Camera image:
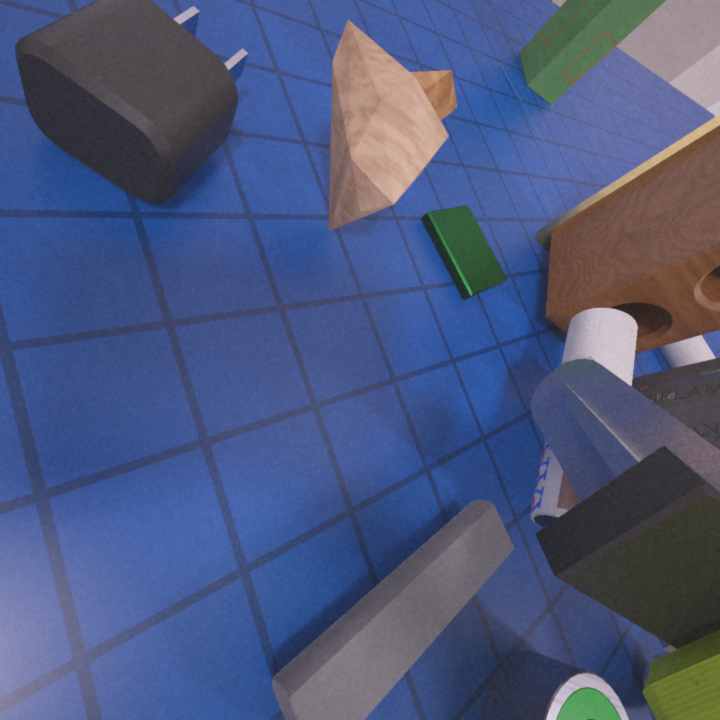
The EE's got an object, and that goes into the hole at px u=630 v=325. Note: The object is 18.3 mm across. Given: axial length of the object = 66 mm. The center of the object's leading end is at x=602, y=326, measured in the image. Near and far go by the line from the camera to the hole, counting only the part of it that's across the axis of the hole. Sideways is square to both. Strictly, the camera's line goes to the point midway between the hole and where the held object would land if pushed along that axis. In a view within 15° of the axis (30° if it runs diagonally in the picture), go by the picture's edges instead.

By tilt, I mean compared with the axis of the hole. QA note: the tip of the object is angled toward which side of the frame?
Right
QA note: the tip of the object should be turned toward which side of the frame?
Left
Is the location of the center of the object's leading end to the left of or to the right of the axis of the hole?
Left
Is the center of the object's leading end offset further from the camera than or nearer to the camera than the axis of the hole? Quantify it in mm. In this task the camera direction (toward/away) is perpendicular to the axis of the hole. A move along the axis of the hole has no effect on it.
16 mm nearer
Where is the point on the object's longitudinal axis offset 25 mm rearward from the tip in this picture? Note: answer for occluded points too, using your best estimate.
x=591, y=392
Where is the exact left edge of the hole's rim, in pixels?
x=597, y=327
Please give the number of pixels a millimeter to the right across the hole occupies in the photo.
3.5
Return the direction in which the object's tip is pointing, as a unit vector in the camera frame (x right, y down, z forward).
[0.40, -0.80, 0.44]
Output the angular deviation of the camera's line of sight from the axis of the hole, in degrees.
51
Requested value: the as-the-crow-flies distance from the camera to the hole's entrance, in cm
16.4 cm
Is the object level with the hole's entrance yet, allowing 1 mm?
No
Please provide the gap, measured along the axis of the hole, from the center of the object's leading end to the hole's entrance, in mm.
13
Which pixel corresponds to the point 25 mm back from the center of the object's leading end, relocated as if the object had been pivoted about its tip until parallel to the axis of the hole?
x=603, y=394
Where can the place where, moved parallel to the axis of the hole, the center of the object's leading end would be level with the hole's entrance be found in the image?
x=601, y=297
